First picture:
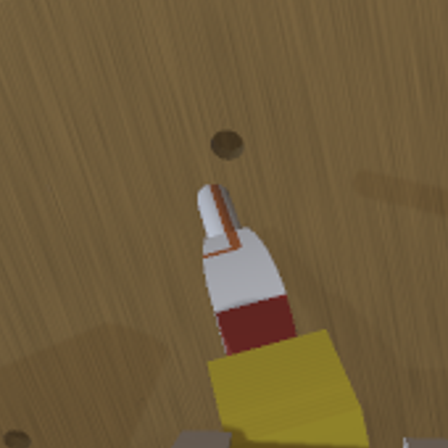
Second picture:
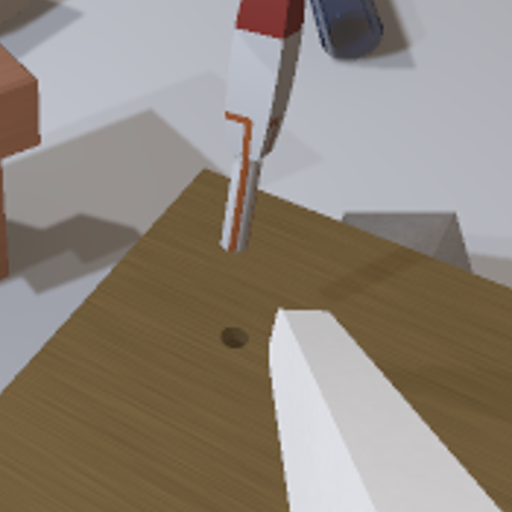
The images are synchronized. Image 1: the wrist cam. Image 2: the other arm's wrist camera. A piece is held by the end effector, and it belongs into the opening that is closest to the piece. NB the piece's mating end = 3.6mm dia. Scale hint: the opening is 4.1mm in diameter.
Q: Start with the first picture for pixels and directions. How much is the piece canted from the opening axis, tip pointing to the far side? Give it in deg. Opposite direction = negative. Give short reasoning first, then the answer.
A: Tip at (213, 198)
30 mm back along its center line: (257, 329)
If it were straight, that would be at (178, 367)
The difference has a component of 45.3 px to the near side
At about 9.2 px/mm, that's 45.3 / 9.2 = 4.9 mm
Its tail end leans asin(4.9 / 30) = 9° that way, so its tip points to the far side
So: 9
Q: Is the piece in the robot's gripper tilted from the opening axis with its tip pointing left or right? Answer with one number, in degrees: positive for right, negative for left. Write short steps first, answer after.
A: Tip at (213, 198)
30 mm back along its center line: (257, 329)
If it were straight, that would be at (178, 367)
The difference has a component of 69.3 px right
At about 11.62 px/mm, that's 69.3 / 11.62 = 6.0 mm
Its tail end leans asin(6.0 / 30) = 12° that way, so its tip points left
So: -12
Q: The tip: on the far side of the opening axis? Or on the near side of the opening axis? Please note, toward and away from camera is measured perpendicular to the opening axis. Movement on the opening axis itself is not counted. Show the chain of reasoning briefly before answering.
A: The first picture: tip at (213, 198), opening at (227, 145)
The second picture: tip at (234, 246), opening at (234, 337)
Let g be the gap along the axis, d the offset away from the first picture's camera, and s the offset to the right in the first picture
s ≈ -0.4 mm
In the first picture it looks 6.0 mm out along the axis: 0.46 g + 0.89 d = 6.0
In the second picture it looks 12.2 mm out along the axis: 0.67 g - 0.53 d + 0.52 s = 12.2
Solving: g = 16.9 mm, d = -2.0 mm
So: Near side
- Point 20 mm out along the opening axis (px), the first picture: (210, 228)
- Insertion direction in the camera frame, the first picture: [0.01, -0.57, 0.82]
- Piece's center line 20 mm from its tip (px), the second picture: (256, 109)
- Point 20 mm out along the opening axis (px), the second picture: (248, 236)
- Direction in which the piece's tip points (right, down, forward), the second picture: [-0.05, 0.90, 0.44]
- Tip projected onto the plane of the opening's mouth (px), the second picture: (223, 329)
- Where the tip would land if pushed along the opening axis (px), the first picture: (227, 130)
